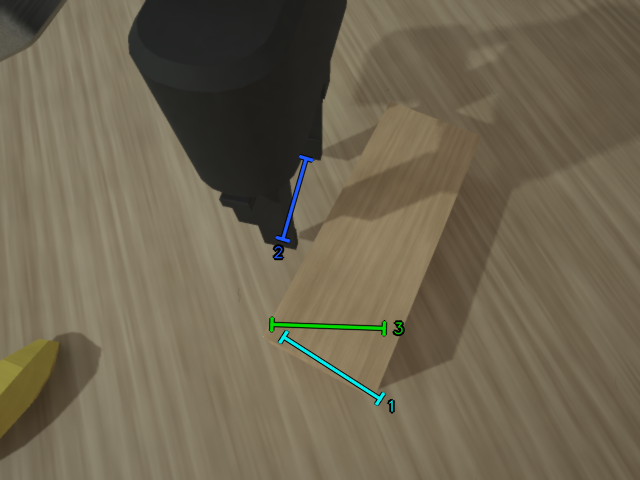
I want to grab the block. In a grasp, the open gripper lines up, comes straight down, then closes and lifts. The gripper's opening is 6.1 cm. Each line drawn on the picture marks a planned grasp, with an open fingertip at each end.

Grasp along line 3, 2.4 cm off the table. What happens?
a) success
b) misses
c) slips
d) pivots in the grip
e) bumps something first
e
